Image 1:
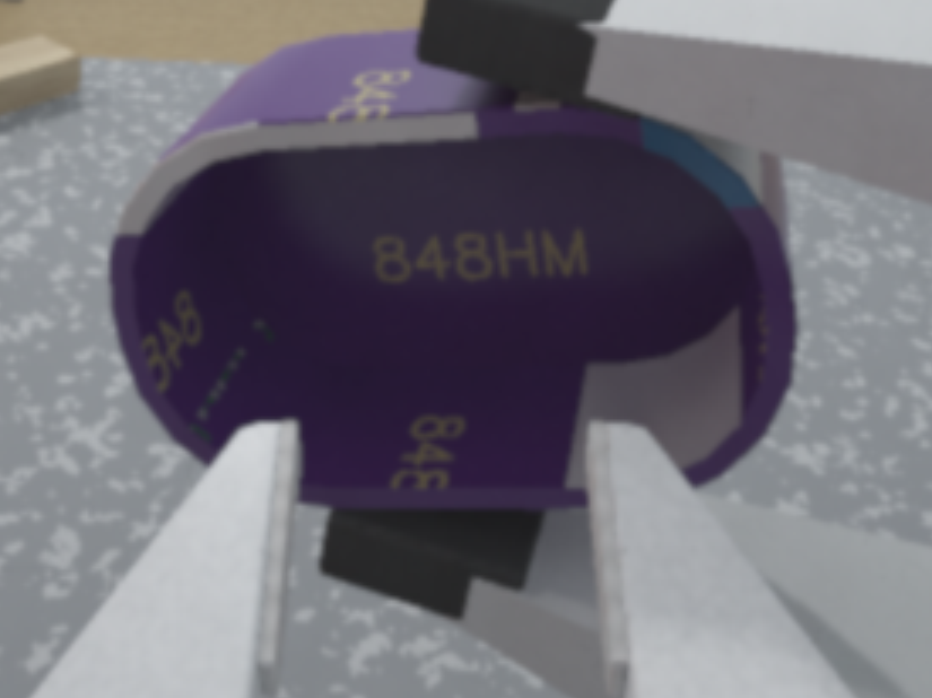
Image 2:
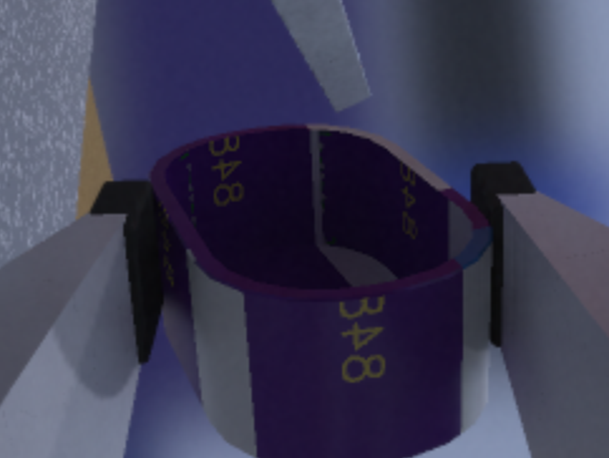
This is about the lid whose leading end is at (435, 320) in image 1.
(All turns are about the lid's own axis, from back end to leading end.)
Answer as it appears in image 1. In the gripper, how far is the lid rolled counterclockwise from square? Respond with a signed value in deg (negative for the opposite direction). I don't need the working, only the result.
+19
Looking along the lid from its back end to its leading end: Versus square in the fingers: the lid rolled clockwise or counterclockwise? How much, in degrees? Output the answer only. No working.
19 deg clockwise
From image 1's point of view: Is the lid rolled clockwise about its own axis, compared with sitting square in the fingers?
no
